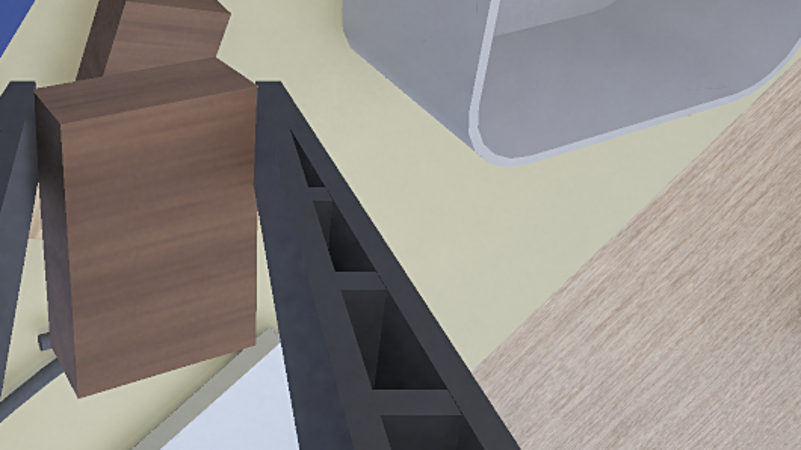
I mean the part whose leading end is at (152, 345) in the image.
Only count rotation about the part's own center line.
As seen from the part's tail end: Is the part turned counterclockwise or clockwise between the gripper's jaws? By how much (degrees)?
23 deg counterclockwise
